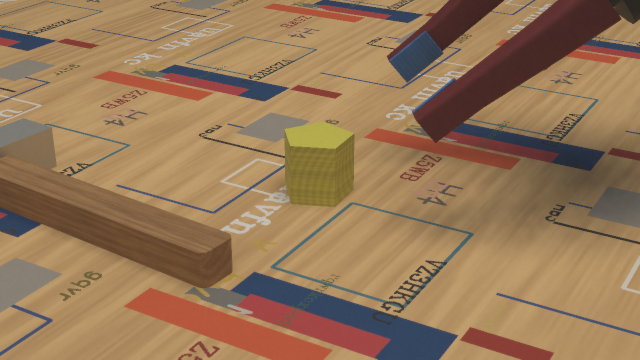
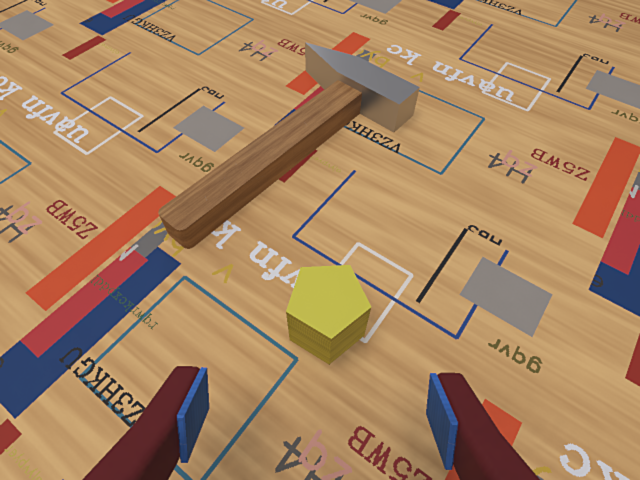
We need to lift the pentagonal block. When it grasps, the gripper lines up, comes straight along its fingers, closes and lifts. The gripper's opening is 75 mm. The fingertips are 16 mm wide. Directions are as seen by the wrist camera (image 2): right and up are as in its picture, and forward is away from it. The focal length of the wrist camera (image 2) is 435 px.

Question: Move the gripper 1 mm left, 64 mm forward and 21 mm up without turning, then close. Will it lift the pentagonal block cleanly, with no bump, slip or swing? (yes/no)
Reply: yes

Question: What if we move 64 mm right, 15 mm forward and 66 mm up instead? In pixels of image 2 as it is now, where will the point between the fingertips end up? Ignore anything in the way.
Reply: (487, 201)

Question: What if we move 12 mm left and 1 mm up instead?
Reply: (283, 386)

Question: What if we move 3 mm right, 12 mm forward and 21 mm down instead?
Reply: (327, 436)

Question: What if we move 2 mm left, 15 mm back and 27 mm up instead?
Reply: (312, 320)

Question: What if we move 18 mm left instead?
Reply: (266, 390)

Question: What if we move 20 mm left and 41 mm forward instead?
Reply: (272, 357)

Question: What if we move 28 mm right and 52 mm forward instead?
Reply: (379, 351)
